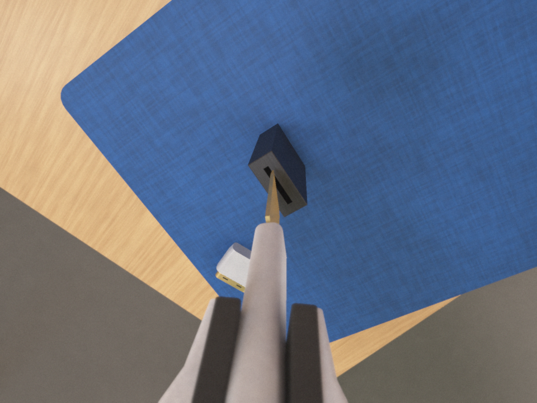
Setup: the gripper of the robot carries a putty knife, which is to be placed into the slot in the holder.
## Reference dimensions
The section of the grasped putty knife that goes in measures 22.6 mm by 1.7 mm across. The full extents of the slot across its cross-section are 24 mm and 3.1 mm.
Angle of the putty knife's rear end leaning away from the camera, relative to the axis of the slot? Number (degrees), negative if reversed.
-1
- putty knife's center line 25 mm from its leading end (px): [273, 211]

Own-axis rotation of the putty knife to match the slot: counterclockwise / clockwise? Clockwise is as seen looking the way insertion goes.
counterclockwise

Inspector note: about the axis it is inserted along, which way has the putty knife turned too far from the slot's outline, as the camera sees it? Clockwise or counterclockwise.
clockwise
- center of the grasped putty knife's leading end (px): [275, 190]
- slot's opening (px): [278, 185]

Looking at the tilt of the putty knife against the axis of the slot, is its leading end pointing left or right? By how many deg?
1° left
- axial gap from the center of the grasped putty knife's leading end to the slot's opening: 5 mm
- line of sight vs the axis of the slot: 23°

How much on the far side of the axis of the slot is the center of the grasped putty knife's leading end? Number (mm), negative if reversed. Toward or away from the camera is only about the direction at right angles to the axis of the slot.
1
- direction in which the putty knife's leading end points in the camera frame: [0.05, -0.42, 0.91]

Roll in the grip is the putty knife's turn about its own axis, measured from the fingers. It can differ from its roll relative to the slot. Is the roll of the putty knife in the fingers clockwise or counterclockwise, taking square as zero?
counterclockwise
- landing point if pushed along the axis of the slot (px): [276, 186]
